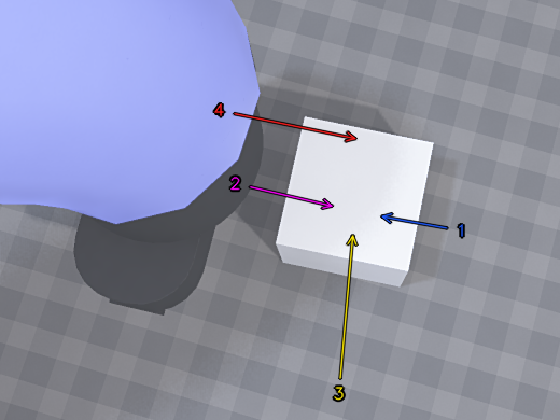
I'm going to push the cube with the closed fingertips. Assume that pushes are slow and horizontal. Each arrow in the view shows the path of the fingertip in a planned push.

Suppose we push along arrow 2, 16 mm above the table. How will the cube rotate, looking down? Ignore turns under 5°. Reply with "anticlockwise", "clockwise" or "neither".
neither
